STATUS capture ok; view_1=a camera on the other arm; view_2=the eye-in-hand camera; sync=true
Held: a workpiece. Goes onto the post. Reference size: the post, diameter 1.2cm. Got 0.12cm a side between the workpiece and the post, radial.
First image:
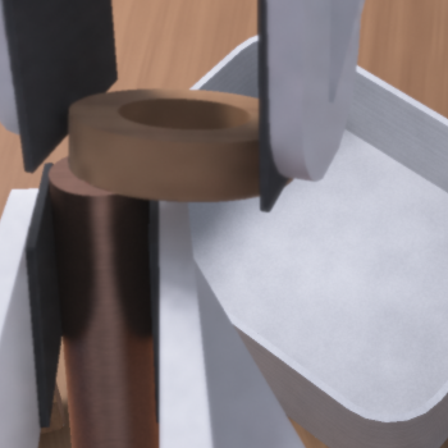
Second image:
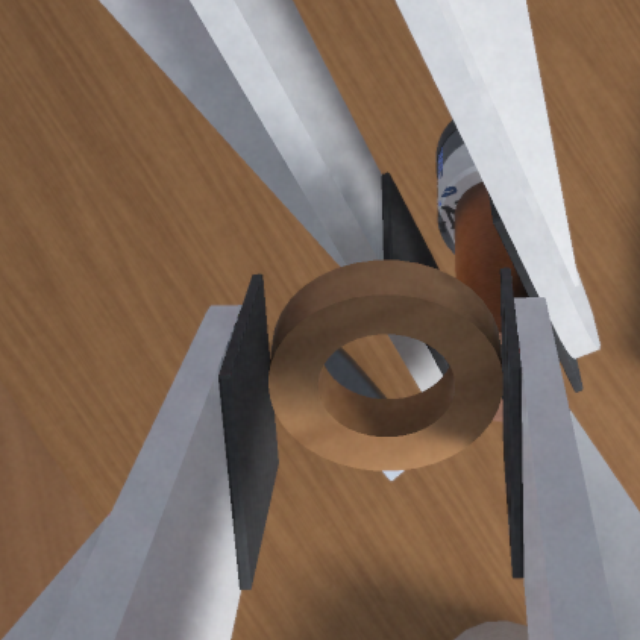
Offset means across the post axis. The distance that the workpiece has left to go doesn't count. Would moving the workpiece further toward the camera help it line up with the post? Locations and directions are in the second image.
No
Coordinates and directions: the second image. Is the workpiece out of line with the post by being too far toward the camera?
Yes
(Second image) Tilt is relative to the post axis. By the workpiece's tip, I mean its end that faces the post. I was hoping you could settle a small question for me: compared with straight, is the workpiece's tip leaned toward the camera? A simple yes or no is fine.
Yes
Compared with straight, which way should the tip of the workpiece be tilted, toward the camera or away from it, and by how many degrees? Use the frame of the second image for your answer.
Away from the camera, 12°
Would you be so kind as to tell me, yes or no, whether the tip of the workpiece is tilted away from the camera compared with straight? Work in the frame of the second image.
No
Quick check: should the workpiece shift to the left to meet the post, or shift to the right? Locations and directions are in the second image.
It should shift to the right.
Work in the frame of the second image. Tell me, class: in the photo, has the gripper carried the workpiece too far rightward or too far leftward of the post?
It has carried it too far leftward.
